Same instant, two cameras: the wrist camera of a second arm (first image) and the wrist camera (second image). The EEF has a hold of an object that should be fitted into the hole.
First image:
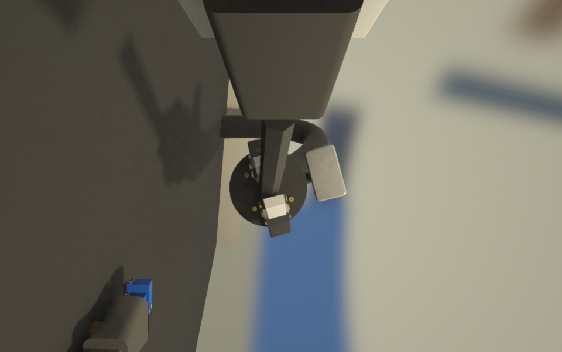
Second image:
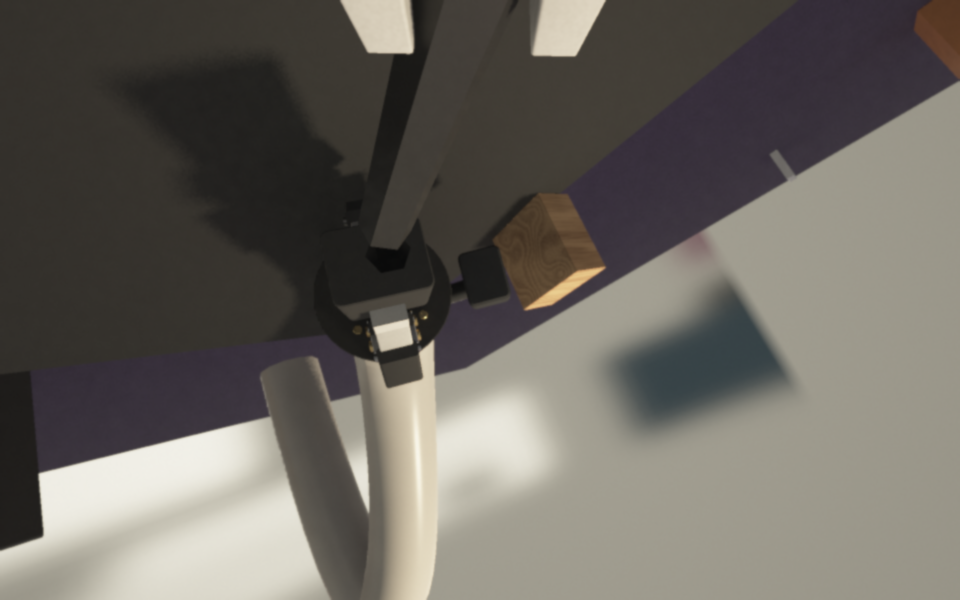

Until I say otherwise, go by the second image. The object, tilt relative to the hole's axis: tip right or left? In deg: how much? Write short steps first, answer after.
Tip at (385, 227)
50 mm back along its center line: (418, 128)
If it were straight, that would be at (375, 152)
The difference has a component of 46.8 px right
At about 4.54 px/mm, that's 46.8 / 4.54 = 10.3 mm
Its back end leans asin(10.3 / 50) = 12° that way, so its tip points left
=> left, 12 degrees

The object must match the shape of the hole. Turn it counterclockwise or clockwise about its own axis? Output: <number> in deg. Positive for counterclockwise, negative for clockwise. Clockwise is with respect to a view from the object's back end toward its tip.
15

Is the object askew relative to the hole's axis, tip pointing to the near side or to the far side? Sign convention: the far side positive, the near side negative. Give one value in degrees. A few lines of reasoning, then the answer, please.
Tip at (385, 227)
50 mm back along its center line: (418, 128)
If it were straight, that would be at (375, 152)
The difference has a component of 25.9 px to the far side
At about 4.19 px/mm, that's 25.9 / 4.19 = 6.2 mm
Its back end leans asin(6.2 / 50) = 7° that way, so its tip points to the near side
=> -7
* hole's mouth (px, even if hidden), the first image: (277, 82)
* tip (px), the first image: (278, 118)
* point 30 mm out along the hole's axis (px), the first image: (278, 117)
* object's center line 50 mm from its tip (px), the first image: (272, 164)
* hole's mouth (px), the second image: (388, 251)
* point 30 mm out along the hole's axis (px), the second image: (385, 227)
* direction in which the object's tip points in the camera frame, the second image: [-0.36, 0.30, 0.88]
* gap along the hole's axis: 30.5 mm
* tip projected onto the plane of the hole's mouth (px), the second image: (388, 251)
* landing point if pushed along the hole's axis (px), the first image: (276, 82)

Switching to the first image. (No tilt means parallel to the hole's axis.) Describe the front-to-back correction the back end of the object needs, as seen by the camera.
Leaning away from the camera
